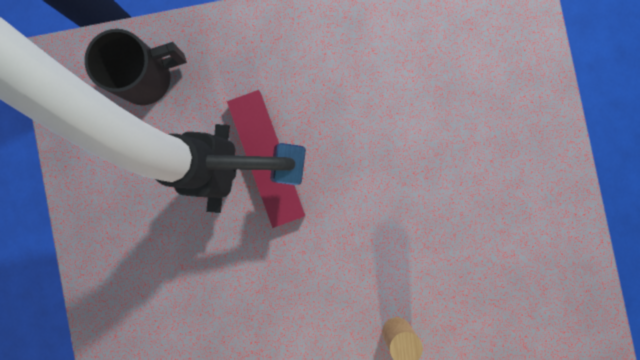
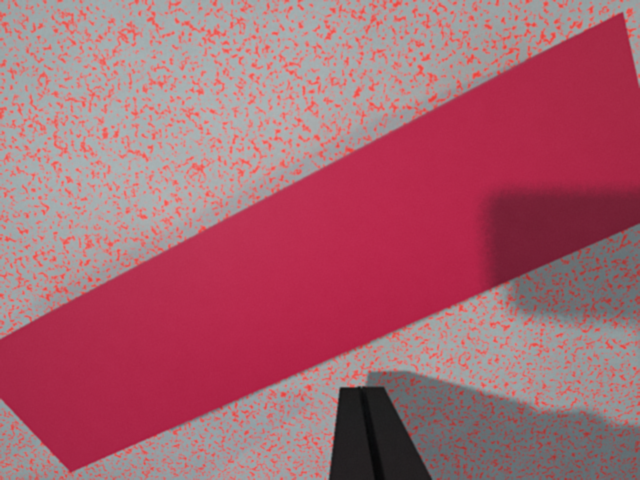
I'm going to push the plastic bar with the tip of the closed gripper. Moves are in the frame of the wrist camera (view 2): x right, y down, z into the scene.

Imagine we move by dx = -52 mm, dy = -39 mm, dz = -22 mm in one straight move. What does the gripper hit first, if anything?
The plastic bar
